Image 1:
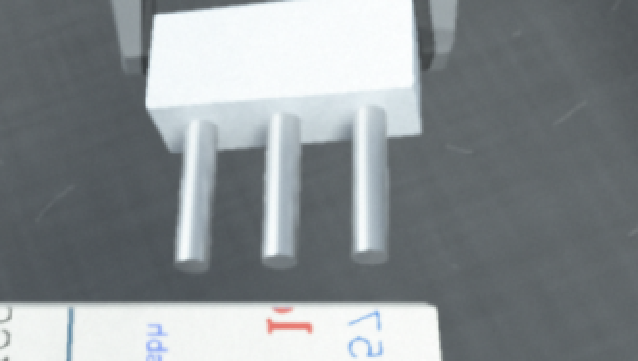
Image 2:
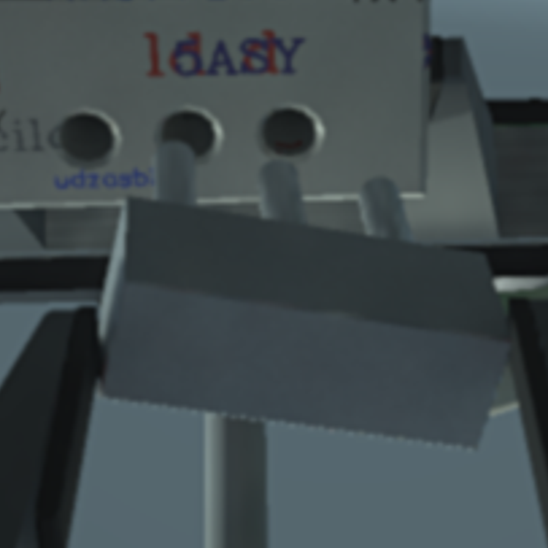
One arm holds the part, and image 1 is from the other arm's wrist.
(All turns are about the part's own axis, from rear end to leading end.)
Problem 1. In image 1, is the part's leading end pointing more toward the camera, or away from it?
Toward

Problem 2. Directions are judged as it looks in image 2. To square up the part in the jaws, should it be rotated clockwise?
No
